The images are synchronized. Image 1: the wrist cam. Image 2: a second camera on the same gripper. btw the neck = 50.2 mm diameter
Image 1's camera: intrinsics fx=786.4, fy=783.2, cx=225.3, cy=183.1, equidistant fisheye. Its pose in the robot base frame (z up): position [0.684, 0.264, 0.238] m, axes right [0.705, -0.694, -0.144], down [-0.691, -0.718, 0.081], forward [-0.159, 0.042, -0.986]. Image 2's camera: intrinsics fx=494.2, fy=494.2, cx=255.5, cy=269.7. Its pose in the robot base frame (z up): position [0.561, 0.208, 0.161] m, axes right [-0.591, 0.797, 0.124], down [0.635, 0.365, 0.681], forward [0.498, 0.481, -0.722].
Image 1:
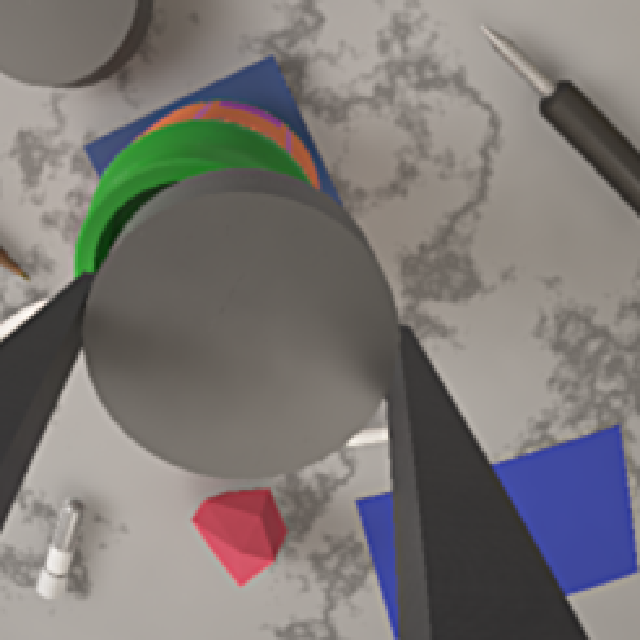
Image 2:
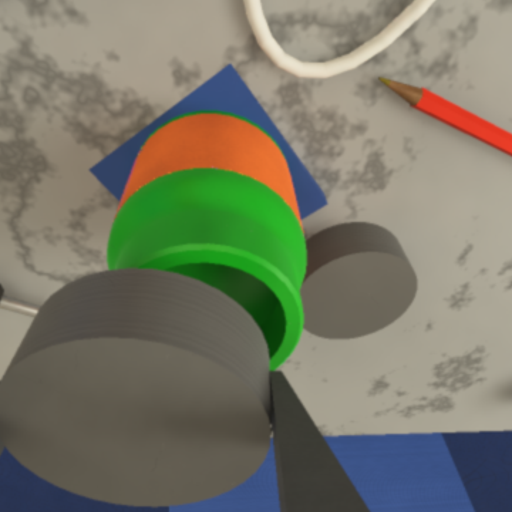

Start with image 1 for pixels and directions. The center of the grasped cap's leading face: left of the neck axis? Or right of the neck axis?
Right
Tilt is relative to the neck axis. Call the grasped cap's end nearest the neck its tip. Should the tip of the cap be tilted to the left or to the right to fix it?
The tip should be tilted to the right.
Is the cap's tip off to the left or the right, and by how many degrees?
The left, 3°
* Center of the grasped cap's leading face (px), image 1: [242, 305]
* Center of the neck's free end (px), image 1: [189, 277]
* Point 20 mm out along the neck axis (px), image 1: [175, 312]
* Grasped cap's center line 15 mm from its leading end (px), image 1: [241, 336]
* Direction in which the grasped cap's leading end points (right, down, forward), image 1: [0.04, -0.21, 0.98]
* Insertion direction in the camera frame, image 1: [0.08, -0.21, 0.98]
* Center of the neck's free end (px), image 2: [204, 328]
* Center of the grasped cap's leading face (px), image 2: [151, 362]
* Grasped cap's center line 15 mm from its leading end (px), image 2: [139, 415]
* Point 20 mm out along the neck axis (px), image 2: [201, 392]
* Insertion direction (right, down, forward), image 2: [-0.05, -0.60, 0.80]
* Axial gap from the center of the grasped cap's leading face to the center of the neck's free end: 10.7 mm
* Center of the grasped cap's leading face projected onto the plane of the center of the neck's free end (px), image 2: [157, 330]
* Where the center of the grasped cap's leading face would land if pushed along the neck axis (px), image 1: [245, 287]
